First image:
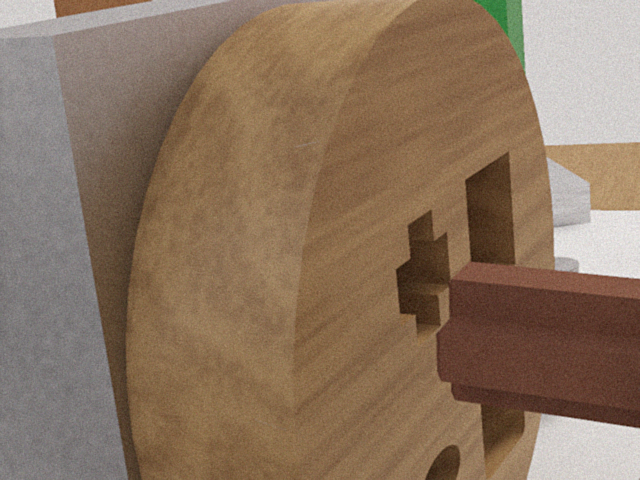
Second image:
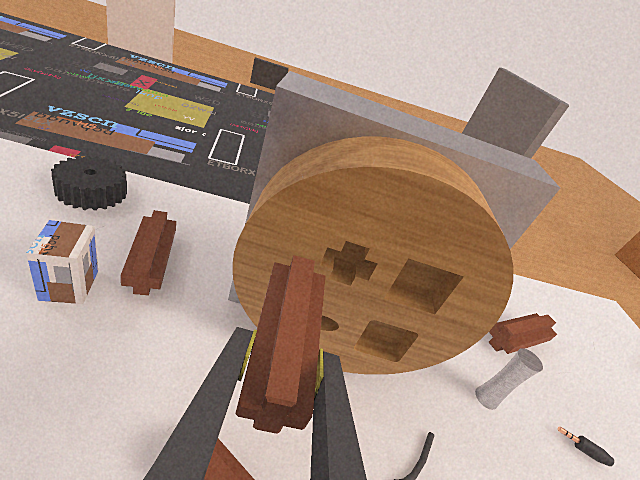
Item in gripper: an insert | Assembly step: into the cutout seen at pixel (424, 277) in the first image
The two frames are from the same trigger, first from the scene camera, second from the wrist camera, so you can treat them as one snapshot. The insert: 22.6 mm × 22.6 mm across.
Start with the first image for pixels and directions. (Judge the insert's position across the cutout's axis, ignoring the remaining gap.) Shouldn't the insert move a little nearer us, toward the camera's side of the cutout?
No
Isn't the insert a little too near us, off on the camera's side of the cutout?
Yes
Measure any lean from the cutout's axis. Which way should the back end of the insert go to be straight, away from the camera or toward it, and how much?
Toward the camera, 4 degrees.
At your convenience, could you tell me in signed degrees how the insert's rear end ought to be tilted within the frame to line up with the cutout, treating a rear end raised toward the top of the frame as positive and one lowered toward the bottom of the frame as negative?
+2°
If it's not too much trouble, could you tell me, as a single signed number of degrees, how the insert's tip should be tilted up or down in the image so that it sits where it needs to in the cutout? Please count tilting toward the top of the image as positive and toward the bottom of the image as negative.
-2°
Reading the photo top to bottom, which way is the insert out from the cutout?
Toward the bottom
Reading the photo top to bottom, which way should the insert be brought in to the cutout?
Toward the top
